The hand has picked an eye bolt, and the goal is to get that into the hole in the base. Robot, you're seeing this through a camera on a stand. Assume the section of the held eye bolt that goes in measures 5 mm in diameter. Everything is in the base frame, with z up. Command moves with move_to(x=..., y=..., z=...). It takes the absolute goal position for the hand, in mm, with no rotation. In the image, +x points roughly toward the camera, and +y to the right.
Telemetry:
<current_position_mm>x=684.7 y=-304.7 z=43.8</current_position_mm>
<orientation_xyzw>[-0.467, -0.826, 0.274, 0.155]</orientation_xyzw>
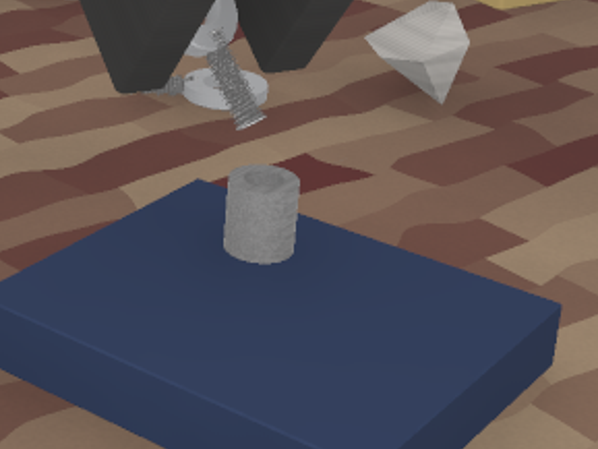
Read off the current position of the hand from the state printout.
x=684.7 y=-304.7 z=43.8
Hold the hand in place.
move_to(x=684.7, y=-304.7, z=43.8)
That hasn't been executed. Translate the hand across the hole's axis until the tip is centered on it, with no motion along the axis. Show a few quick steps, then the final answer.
Now at x=684.7 y=-304.7 z=43.8
Move by x=0.6 y=2.4 z=0.0
x: 684.7 + 0.6 = 685.3
y: -304.7 + 2.4 = -302.3
z: 43.8 + 0.0 = 43.8
=> move_to(x=685.3, y=-302.3, z=43.8)
